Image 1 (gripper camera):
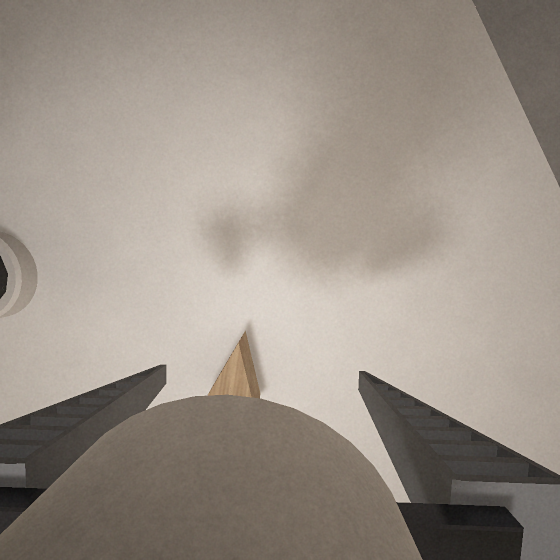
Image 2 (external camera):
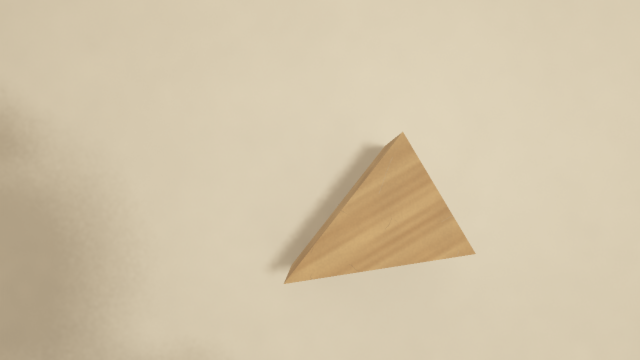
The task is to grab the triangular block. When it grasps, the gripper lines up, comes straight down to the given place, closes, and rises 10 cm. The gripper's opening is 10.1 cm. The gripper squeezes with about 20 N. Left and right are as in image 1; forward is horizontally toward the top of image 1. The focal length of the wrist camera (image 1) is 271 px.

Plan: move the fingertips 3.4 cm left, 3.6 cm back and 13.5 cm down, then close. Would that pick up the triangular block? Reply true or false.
true

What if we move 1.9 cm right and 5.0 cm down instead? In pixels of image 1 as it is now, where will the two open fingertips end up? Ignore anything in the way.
[223, 344] and [365, 348]

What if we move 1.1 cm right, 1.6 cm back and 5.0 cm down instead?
[212, 365] and [354, 369]

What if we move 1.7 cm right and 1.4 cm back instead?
[199, 400] and [390, 406]

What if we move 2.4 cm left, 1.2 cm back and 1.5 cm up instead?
[104, 411] and [316, 418]
